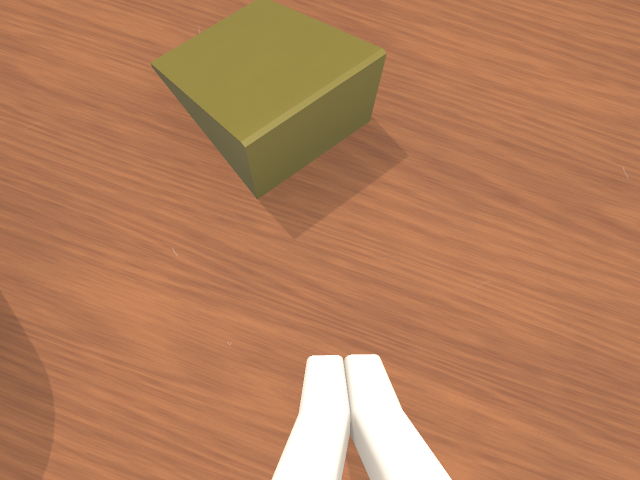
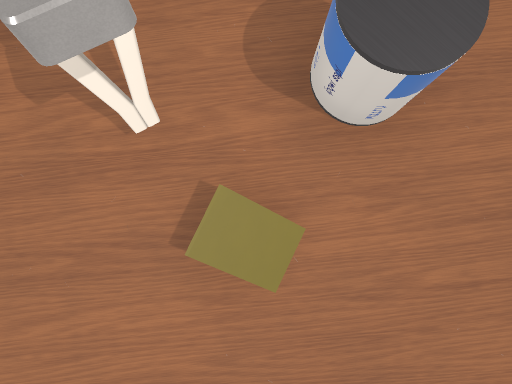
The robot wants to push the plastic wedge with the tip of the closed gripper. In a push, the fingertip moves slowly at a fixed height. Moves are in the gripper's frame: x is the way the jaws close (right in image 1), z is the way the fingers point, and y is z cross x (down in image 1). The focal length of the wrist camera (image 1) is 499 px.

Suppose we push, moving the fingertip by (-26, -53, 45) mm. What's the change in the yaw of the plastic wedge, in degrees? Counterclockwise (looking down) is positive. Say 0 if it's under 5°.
-14

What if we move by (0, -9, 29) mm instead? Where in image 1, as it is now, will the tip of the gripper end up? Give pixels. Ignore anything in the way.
(335, 281)

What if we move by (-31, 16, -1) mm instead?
(221, 426)
